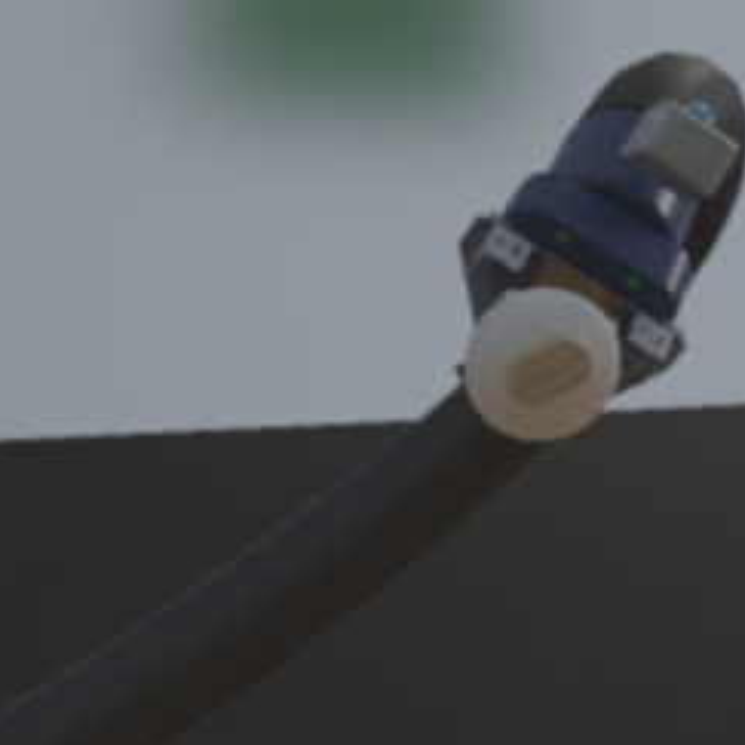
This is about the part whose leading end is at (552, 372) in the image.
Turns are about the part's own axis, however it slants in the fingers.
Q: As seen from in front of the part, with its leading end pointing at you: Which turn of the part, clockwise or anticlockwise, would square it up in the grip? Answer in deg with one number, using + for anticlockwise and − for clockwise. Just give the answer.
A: 31
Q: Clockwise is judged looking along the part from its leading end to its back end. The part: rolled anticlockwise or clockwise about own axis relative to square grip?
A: clockwise
